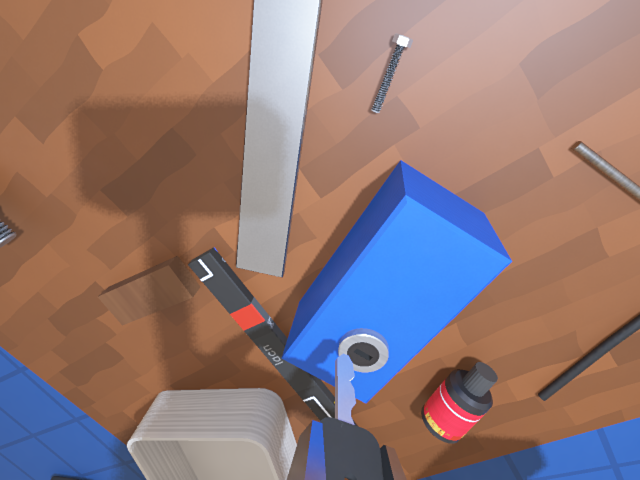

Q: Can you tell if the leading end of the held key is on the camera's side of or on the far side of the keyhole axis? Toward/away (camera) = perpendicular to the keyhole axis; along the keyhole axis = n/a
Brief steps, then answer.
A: Leading end at (344, 356), keyhole at (363, 354)
Gap along the axis ≈ 10.7 mm
Pushed straight in, it lands at (347, 336)
Its miss has a component of 15.7 px towards the camera
Scale that way ≈ 1.9 px/mm
Offset = 15.7 / 1.9 = 8.3 mm
Final answer: Camera's side
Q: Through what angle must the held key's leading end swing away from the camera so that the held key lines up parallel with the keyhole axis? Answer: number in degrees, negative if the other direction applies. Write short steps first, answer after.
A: Leading end at (344, 356)
30 mm back along its center line: (346, 430)
If it were straight, that would be at (336, 426)
The difference has a component of 3.4 px away from the camera
At about 2.16 px/mm, that's 3.4 / 2.16 = 1.6 mm
Its rear end leans asin(1.6 / 30) = 3° that way, so its leading end points towards the camera
Final answer: 3
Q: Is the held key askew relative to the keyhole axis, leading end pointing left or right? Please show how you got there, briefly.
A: Leading end at (344, 356)
30 mm back along its center line: (346, 430)
If it were straight, that would be at (336, 426)
The difference has a component of 10.9 px right
At about 3.3 px/mm, that's 10.9 / 3.3 = 3.3 mm
Its rear end leans asin(3.3 / 30) = 6° that way, so its leading end points left
Final answer: Left
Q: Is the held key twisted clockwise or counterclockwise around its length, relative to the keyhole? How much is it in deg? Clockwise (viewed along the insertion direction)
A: Counterclockwise, 3°
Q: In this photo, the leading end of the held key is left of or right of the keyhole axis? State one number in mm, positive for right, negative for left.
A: -7.0
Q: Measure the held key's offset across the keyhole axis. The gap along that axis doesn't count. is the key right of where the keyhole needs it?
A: no
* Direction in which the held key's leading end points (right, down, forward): [0.03, -0.52, 0.85]
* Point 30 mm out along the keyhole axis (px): (359, 418)
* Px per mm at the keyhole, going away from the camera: 1.9
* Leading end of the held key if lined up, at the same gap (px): (361, 374)
